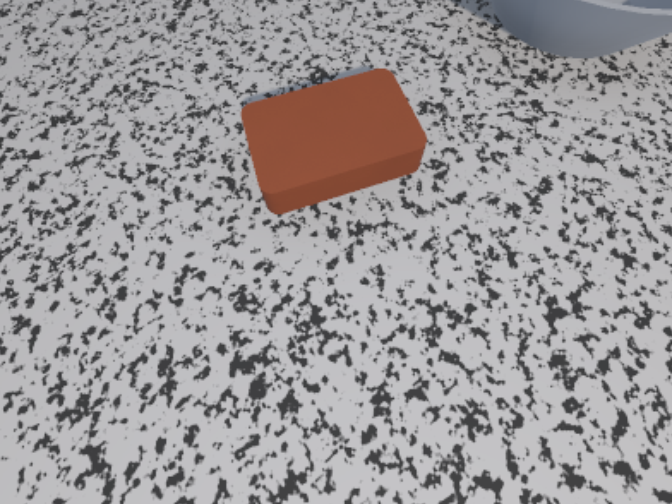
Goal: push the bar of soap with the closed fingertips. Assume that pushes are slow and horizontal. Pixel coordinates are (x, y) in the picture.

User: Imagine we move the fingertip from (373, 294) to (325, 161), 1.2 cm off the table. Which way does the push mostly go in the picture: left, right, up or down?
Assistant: up

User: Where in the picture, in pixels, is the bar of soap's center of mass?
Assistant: (332, 138)

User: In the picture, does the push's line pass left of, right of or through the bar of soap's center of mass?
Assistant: Left of it

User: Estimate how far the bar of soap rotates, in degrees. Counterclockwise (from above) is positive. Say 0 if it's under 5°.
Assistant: -7
